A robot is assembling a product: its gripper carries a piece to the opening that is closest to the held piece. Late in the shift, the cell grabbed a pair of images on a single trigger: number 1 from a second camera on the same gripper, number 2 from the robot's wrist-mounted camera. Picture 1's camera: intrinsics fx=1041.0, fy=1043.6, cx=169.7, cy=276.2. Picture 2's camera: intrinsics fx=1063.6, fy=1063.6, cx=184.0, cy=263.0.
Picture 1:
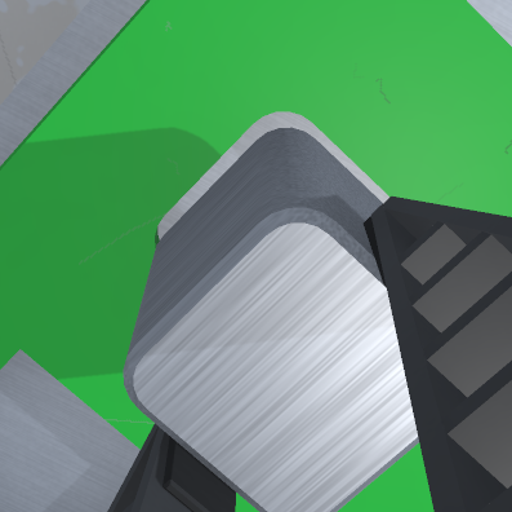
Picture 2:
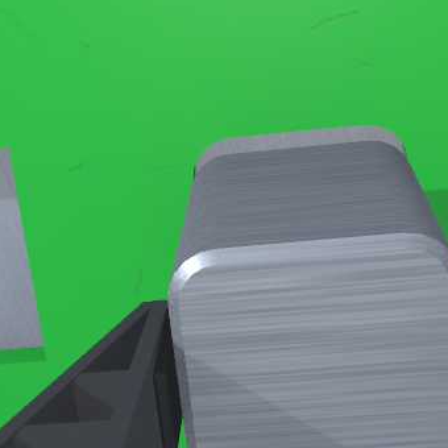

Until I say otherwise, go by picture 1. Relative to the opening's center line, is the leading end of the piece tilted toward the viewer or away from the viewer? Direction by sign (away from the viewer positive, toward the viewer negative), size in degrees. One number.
0
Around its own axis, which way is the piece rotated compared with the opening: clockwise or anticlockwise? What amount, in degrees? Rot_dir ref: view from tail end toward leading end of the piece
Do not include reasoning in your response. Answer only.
0°
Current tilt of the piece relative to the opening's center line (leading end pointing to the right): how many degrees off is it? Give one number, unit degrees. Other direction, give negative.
0
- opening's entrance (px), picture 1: (283, 239)
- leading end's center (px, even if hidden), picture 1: (286, 256)
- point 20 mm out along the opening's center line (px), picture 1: (288, 289)
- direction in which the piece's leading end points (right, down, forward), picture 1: [0.07, -0.35, 0.93]
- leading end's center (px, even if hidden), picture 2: (305, 249)
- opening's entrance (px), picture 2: (304, 233)
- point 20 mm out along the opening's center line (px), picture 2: (310, 285)
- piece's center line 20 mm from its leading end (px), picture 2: (312, 306)
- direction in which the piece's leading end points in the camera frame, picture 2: [0.07, -0.35, 0.93]
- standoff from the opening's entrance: 7 mm
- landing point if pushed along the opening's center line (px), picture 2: (304, 232)
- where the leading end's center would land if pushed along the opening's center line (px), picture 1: (284, 240)
